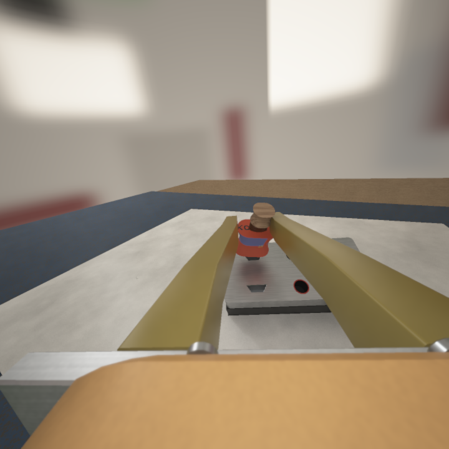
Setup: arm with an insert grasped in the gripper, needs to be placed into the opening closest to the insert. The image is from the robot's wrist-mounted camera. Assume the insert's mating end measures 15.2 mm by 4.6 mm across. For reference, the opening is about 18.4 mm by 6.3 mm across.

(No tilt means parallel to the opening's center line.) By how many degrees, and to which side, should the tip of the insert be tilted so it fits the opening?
11.1° to the right

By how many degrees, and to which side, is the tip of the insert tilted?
11.1° to the left

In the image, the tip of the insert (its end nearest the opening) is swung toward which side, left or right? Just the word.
left

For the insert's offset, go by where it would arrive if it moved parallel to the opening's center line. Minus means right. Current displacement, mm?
4.8 mm

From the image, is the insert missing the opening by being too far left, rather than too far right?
Yes

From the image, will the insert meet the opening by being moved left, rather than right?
No

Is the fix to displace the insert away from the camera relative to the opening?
Yes

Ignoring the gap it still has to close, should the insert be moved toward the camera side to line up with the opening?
No
